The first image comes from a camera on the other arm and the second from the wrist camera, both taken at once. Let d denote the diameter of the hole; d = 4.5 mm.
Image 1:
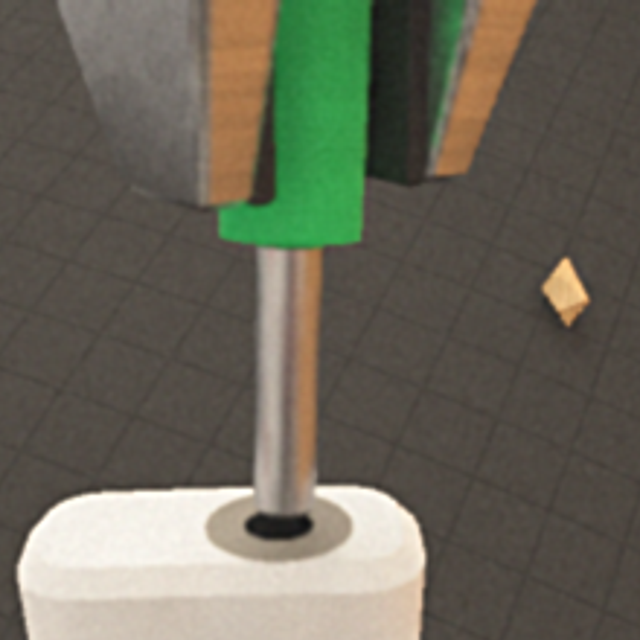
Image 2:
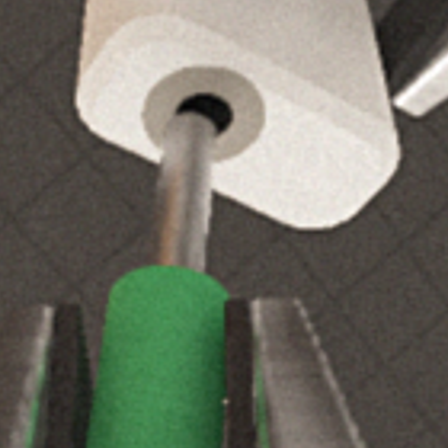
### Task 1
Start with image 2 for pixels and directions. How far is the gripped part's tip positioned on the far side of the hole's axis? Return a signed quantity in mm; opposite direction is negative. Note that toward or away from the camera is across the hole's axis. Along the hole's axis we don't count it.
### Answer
0.9
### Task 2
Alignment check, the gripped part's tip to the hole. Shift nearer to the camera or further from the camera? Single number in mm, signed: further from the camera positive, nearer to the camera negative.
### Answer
-0.9
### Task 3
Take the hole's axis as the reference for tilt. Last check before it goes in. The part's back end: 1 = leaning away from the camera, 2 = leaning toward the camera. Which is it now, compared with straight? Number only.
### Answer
1
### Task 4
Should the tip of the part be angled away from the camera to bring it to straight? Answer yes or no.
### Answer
yes
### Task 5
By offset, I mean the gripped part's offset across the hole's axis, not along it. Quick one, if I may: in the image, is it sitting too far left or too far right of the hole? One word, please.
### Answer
left
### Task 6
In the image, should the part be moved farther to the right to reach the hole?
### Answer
Yes
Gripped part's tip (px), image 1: (284, 511)
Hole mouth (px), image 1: (278, 525)
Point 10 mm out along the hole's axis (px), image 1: (276, 379)
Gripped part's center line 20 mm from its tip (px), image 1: (291, 203)
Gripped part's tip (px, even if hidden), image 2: (190, 127)
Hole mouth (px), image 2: (203, 115)
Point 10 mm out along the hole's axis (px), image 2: (206, 201)
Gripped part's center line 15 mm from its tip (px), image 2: (174, 273)
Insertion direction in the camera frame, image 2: [-0.01, -0.76, 0.65]
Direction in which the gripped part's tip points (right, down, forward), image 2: [0.07, -0.80, 0.59]
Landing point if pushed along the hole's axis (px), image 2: (190, 125)
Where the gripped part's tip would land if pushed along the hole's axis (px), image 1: (284, 515)
